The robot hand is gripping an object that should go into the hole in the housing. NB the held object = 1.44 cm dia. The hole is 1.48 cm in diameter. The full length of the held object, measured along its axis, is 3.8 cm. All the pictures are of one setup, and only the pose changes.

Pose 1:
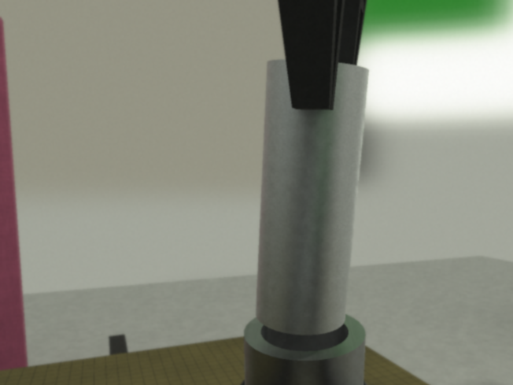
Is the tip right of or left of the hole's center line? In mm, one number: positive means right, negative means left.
-1
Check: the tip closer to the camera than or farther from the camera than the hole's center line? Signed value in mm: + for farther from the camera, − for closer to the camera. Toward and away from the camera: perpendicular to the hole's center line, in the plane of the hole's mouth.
-3
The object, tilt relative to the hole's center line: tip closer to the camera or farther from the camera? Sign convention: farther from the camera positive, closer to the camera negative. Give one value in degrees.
1
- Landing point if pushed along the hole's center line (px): x=300, y=337
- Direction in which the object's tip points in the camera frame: [-0.07, 0.97, 0.25]

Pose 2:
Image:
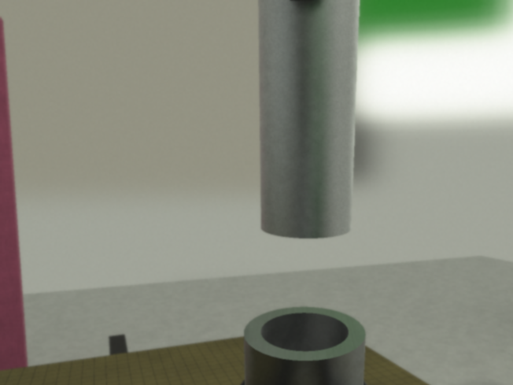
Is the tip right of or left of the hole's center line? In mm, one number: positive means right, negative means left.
0
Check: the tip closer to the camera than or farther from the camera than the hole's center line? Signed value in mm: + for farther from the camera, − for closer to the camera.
0
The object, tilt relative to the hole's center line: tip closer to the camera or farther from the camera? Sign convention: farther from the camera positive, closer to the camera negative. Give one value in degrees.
0
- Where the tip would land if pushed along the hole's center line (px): x=304, y=330
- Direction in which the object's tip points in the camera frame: [-0.02, 0.97, 0.24]

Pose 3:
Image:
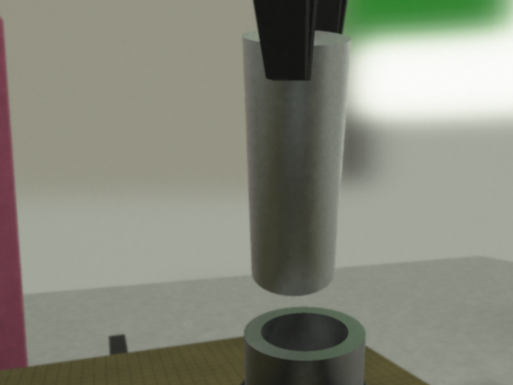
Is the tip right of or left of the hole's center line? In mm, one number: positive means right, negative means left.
-2
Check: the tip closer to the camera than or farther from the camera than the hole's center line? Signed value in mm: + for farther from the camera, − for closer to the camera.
5
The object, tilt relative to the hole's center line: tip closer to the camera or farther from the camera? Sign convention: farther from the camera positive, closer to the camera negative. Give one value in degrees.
17
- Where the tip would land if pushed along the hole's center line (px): x=292, y=318
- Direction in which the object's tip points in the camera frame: [-0.04, 0.86, 0.51]

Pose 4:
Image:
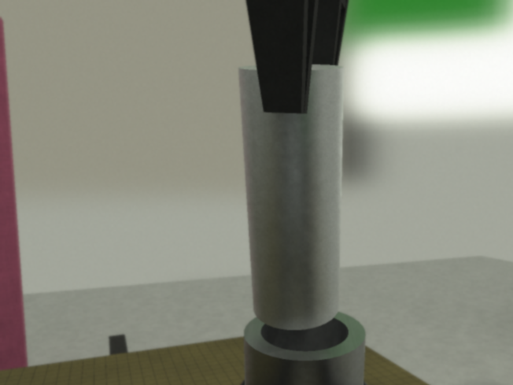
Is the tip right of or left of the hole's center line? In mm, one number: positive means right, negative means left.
-1
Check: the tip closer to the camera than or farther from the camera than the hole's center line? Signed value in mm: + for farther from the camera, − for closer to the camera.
1
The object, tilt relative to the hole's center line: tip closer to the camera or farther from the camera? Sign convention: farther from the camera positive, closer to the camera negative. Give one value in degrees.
9
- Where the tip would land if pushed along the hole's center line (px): x=296, y=328
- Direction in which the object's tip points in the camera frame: [0.00, 0.92, 0.39]

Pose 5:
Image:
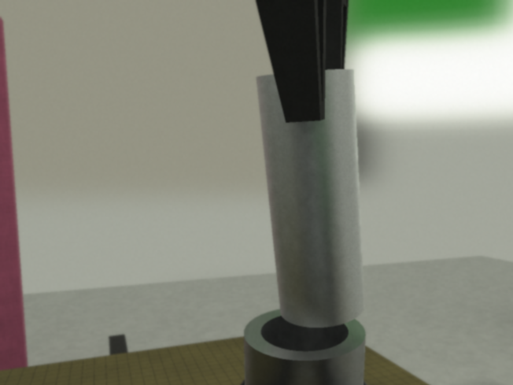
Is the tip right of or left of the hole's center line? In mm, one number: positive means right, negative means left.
3
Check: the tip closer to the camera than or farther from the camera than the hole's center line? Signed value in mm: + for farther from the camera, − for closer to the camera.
2
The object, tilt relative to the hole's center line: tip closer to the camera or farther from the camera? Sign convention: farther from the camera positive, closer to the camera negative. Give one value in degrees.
3
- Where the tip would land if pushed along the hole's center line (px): x=321, y=326
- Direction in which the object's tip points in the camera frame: [0.07, 0.95, 0.29]

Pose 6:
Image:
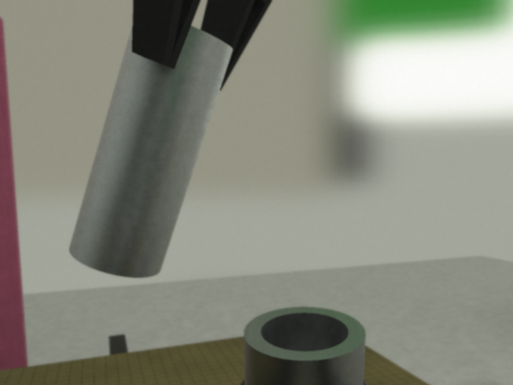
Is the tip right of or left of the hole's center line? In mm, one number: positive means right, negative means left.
-30
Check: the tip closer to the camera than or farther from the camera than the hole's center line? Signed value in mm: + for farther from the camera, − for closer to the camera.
8
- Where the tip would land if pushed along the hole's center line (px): x=122, y=324
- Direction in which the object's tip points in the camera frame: [-0.36, 0.92, 0.19]
